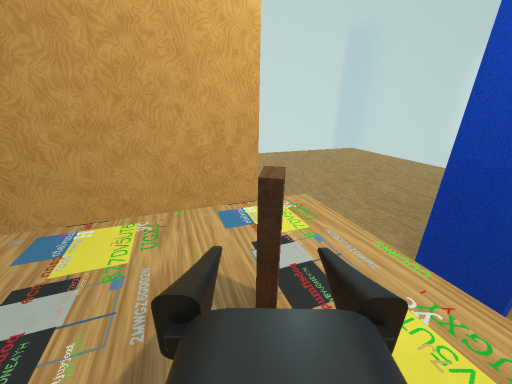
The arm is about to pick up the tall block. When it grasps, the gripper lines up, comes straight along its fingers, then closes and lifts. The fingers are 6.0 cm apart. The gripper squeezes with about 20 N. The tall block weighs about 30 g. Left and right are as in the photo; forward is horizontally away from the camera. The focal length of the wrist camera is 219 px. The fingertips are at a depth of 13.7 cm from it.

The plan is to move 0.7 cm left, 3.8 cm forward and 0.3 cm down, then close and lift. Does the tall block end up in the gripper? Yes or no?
Yes
